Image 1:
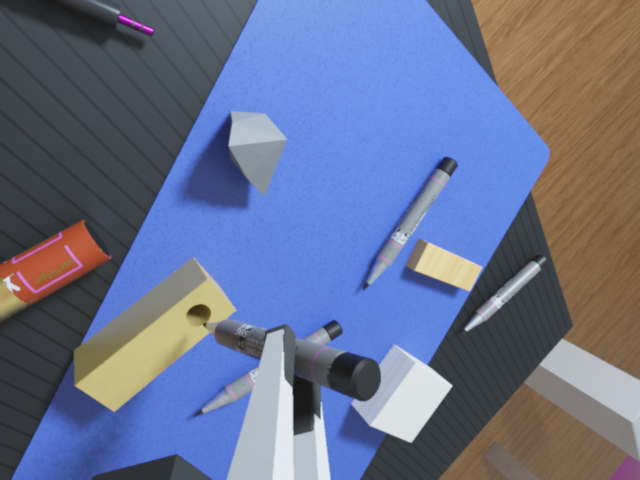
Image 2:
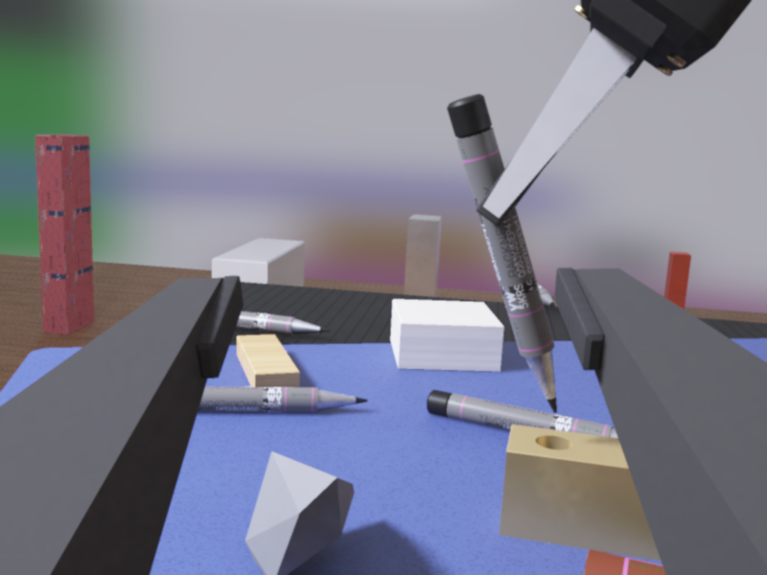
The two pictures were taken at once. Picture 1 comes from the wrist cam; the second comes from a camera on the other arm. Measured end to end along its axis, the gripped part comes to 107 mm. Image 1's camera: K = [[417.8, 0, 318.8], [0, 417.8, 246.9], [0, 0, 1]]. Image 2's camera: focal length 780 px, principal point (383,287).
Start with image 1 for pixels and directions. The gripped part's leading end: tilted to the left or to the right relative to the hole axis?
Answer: Left
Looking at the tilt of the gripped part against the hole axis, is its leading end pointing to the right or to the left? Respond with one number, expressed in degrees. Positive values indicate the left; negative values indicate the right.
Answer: 16.6
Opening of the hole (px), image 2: (553,442)
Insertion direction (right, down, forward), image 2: [-0.05, 0.98, 0.20]
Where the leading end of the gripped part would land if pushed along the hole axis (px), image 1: (198,313)
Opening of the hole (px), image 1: (198,315)
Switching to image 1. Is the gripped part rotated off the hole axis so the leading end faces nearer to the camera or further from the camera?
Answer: Further
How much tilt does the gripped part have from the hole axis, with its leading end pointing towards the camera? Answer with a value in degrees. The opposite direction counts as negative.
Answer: -13.7
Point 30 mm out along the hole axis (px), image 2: (562,357)
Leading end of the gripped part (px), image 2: (555,412)
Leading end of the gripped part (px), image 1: (203,324)
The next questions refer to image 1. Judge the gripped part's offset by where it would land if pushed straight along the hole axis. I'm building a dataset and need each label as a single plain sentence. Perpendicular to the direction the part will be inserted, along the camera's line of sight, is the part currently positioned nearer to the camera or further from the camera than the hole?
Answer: It is positioned nearer to the camera.
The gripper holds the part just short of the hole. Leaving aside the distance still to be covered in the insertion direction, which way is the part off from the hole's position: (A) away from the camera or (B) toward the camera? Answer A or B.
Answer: B
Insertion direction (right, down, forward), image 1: [-0.48, -0.34, 0.81]
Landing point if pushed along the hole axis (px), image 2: (552,443)
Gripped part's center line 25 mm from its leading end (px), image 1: (228,332)
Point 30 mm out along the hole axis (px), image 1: (215,347)
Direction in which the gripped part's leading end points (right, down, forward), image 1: [-0.63, 0.00, 0.78]
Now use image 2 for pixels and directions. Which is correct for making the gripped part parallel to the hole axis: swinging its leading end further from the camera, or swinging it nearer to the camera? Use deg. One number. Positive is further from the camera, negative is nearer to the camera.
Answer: -9.5
